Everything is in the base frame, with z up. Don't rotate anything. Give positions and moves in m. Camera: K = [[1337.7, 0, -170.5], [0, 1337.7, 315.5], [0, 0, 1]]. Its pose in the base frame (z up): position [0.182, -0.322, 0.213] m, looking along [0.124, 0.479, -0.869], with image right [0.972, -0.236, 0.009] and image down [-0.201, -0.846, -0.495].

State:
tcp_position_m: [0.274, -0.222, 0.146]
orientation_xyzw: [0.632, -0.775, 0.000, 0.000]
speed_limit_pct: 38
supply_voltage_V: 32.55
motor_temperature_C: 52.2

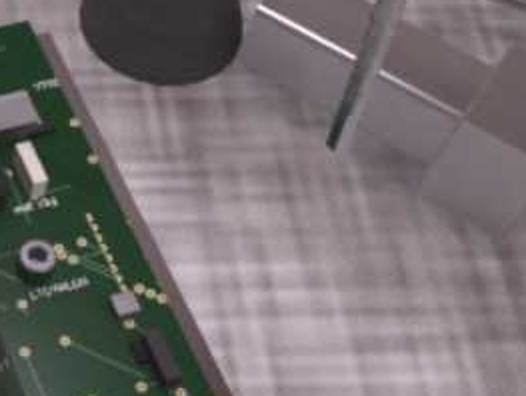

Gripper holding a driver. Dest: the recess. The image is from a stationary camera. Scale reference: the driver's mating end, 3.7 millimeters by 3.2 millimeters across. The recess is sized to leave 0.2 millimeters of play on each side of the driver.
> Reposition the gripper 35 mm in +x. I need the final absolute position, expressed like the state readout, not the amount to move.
[0.309, -0.222, 0.146]

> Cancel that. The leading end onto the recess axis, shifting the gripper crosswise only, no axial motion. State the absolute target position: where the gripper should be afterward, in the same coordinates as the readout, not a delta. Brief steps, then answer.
Now at [0.274, -0.222, 0.146]
Move by [-0.038, 0.014, 0.000]
x: 0.274 - 0.038 = 0.236
y: -0.222 + 0.014 = -0.208
z: 0.146 + 0.000 = 0.146
=> [0.236, -0.208, 0.146]
